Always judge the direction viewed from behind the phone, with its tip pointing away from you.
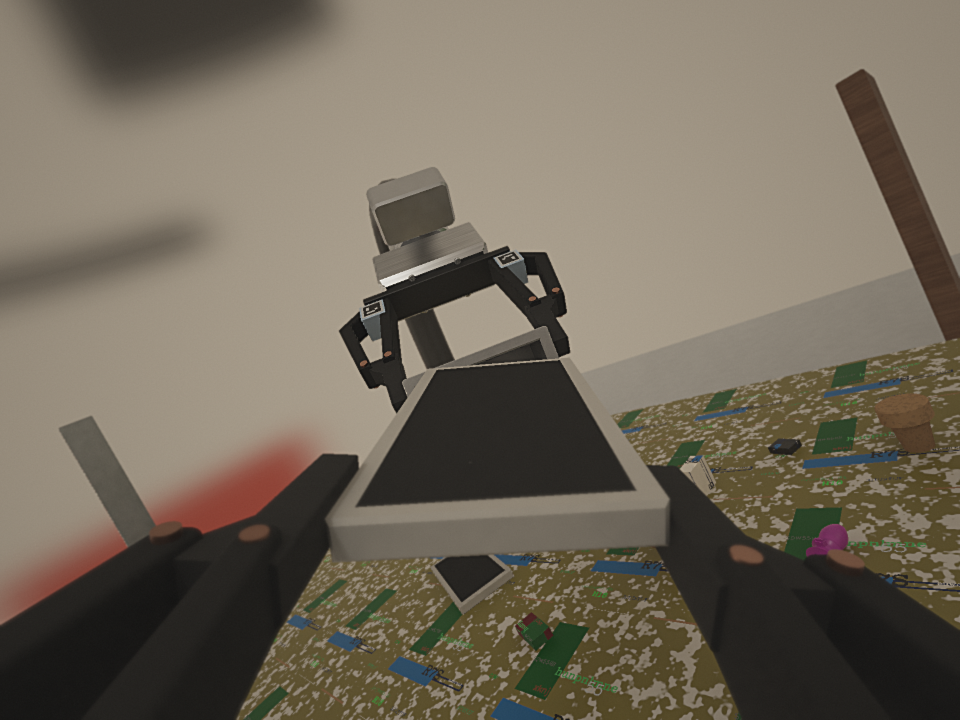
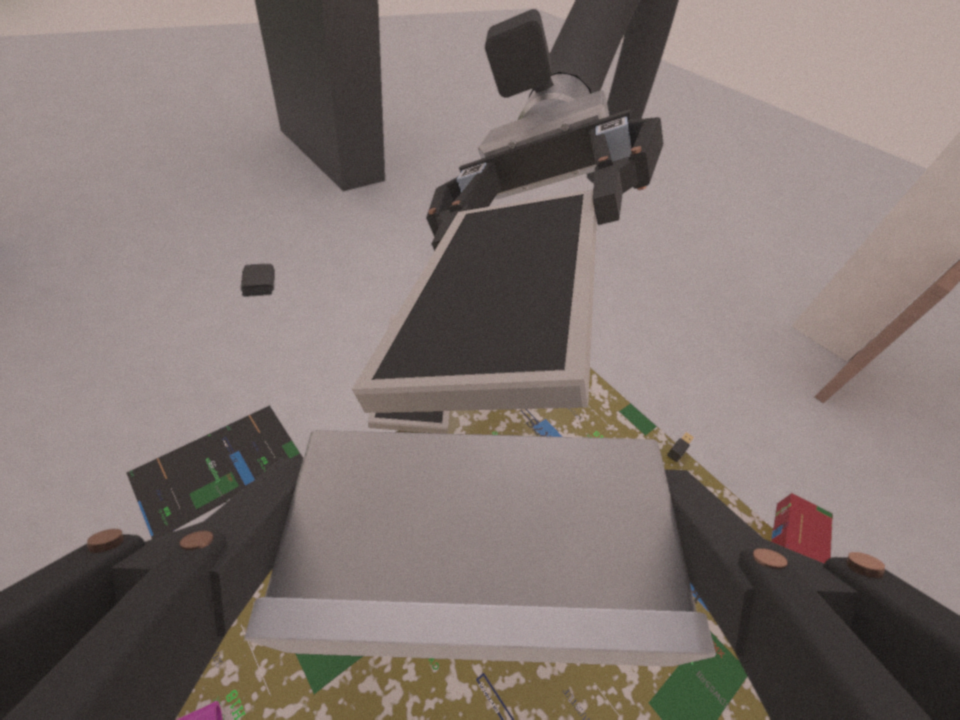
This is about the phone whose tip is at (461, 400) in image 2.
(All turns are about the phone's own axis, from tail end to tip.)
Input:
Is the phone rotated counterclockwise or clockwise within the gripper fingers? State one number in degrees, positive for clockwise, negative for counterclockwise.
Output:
-6
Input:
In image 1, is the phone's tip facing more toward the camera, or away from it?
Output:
away
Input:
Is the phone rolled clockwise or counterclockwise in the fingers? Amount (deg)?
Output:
6° counterclockwise
